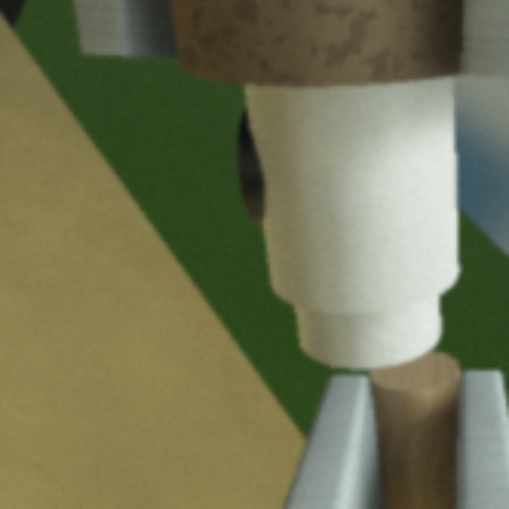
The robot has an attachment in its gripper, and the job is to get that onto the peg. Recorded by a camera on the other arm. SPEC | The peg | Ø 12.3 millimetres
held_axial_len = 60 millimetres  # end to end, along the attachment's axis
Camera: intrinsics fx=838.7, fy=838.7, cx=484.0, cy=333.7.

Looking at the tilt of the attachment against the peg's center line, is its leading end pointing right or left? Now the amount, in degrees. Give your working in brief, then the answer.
Leading end at [370, 336]
30 mm back along its center line: [350, 89]
If it were straight, that would be at [344, 87]
The difference has a component of 6.2 px right
At about 9.28 px/mm, that's 6.2 / 9.28 = 0.7 mm
Its back end leans asin(0.7 / 30) = 1° that way, so its leading end points left
Final answer: 1° left
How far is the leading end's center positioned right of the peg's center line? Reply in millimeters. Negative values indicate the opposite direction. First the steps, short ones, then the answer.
Leading end at [370, 336], peg at [414, 369]
Gap along the axis ≈ 9.2 mm
Pushed straight on, it lands at [377, 401]
Its miss has a component of 39.6 px left
Scale that way ≈ 7.53 px/mm
Offset = 39.6 / 7.53 = 5.3 mm
Final answer: -5.3
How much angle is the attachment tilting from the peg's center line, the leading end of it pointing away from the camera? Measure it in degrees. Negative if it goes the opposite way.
3
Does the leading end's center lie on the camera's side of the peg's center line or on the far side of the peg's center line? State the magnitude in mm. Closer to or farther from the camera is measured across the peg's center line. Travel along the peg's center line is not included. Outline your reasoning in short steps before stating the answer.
Leading end at [370, 336], peg at [414, 369]
Gap along the axis ≈ 9.2 mm
Pushed straight on, it lands at [377, 401]
Its miss has a component of 27.9 px towards the camera
Scale that way ≈ 3.47 px/mm
Offset = 27.9 / 3.47 = 8.0 mm
Final answer: 8.0 mm to the camera's side
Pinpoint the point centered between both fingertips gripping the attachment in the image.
[339, 66]
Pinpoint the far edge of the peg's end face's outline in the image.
[411, 350]
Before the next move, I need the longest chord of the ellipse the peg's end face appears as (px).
89
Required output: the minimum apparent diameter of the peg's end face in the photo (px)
40
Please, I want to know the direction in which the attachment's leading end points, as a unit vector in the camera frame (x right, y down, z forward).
[0.01, 0.89, 0.45]
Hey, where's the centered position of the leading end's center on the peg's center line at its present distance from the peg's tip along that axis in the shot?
[409, 308]
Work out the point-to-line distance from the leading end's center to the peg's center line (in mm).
9.6
